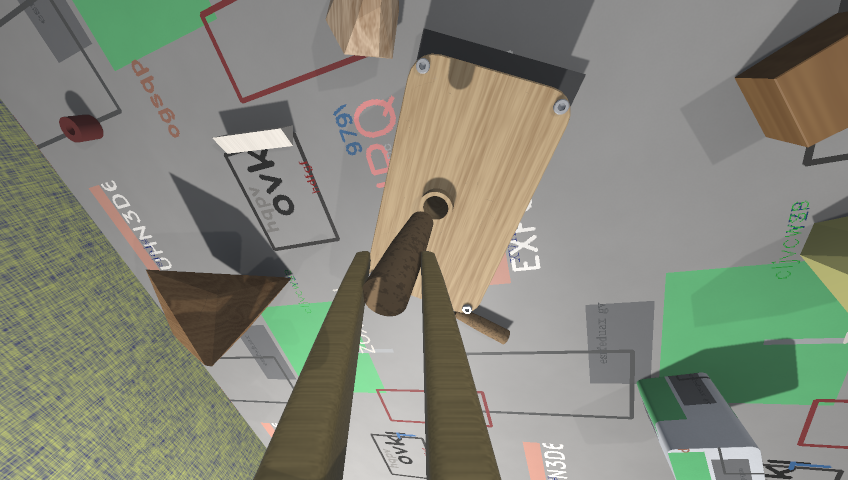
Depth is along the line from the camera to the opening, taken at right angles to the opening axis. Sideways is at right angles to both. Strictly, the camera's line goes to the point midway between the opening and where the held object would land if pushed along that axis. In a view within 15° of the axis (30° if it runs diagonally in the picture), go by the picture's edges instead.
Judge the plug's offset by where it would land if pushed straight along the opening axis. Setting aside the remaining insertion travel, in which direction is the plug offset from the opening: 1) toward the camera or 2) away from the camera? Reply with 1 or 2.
1
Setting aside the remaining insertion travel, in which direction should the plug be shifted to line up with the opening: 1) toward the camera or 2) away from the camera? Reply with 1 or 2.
2
